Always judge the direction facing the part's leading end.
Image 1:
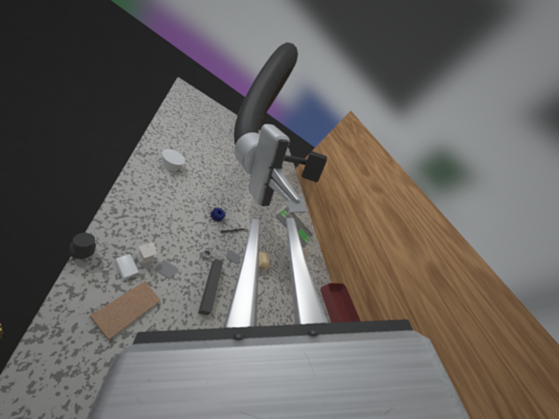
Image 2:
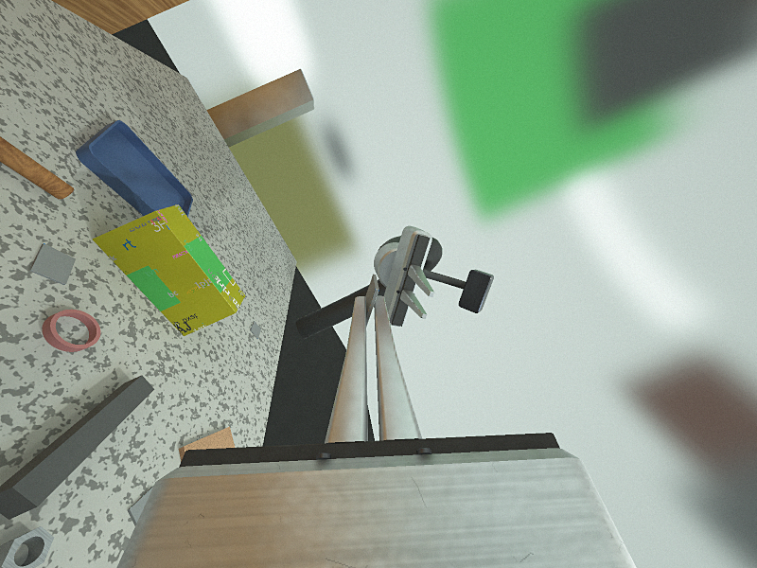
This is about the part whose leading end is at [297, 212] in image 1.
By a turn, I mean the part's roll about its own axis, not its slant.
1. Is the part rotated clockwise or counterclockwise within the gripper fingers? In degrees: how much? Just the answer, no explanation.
Counterclockwise, 19 degrees
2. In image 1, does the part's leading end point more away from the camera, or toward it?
Toward
